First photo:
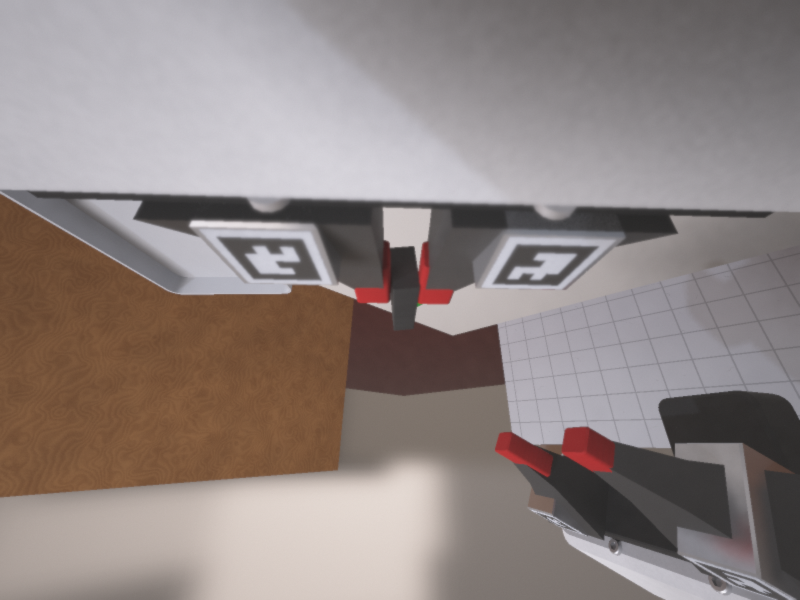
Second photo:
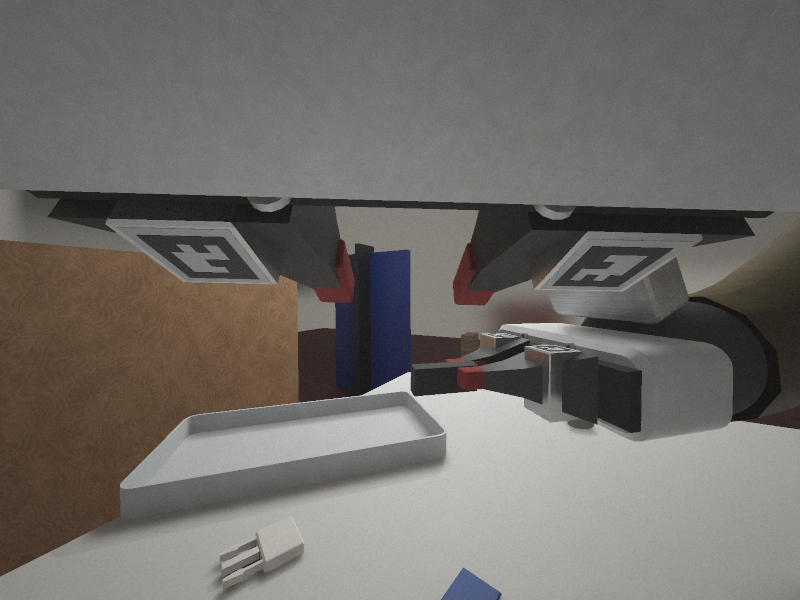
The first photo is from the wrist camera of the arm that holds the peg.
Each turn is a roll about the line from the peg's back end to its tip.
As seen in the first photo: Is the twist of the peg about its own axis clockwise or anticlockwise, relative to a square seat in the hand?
anticlockwise

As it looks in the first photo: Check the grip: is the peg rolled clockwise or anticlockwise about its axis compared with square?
anticlockwise

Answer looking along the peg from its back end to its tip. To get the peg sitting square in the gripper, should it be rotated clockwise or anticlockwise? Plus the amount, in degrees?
clockwise, 7 deg
